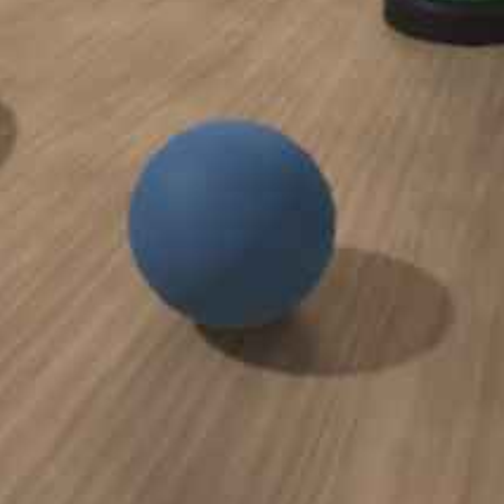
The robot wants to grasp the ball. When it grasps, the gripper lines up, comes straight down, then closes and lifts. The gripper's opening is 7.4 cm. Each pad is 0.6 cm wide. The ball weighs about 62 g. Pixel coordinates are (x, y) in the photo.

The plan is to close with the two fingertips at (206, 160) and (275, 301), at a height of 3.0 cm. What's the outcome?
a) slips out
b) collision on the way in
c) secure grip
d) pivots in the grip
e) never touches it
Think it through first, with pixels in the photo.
Way in: clear.
The fingers overlap it by 2.8 cm from their tips.
Width at the pads: 5.8 cm
Once gripped, the pads press on it about 10° from head-on.
Weight: about 62 g
Center of mass: (233, 224), 0.2 cm horizontally from the middle of where it's gripped
The pads can hold that.
Answer: c
